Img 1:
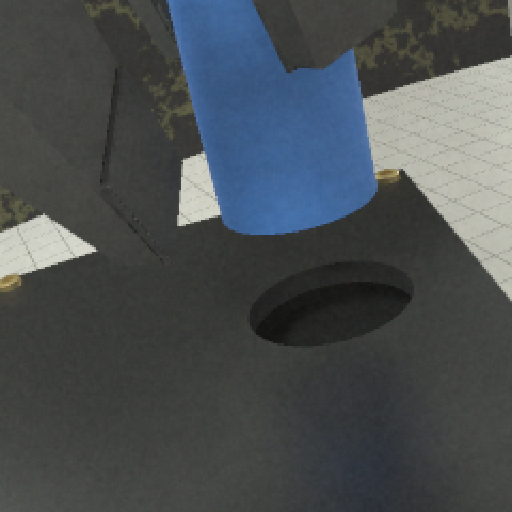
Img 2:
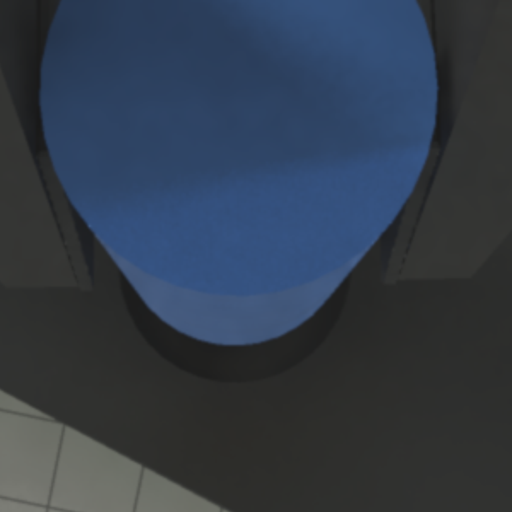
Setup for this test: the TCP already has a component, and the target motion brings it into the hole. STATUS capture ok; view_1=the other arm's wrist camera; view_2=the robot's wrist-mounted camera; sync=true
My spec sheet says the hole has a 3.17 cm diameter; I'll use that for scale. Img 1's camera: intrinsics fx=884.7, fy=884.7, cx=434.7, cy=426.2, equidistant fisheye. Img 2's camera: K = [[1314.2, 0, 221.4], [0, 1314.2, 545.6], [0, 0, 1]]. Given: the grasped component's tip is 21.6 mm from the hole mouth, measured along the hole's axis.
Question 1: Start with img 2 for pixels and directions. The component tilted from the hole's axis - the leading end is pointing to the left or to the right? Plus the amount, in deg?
0°

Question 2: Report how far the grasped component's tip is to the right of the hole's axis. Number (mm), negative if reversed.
-0.2

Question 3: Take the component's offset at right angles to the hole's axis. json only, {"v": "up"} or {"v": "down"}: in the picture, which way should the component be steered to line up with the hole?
{"v": "down"}

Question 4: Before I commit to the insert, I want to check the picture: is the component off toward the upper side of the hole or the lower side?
It's off toward the upper side in the picture.

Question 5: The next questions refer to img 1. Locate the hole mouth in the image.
(330, 300)

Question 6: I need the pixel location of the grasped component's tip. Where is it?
(299, 199)

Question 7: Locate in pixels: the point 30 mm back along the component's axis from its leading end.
(263, 35)

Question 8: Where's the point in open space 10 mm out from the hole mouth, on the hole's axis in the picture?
(319, 253)

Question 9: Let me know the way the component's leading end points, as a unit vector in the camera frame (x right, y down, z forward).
[0.13, 0.79, 0.60]

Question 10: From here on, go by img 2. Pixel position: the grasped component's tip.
(234, 227)

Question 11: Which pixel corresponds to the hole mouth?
(235, 264)

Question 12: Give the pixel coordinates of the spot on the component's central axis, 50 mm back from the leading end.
(237, 138)

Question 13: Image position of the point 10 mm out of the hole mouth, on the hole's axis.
(235, 255)

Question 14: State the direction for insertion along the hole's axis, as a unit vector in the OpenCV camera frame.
[0.01, -0.10, 1.00]

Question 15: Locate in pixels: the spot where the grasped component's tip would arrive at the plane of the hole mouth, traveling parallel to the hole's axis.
(233, 250)

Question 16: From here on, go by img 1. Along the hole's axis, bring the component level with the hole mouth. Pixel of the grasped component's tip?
(322, 305)
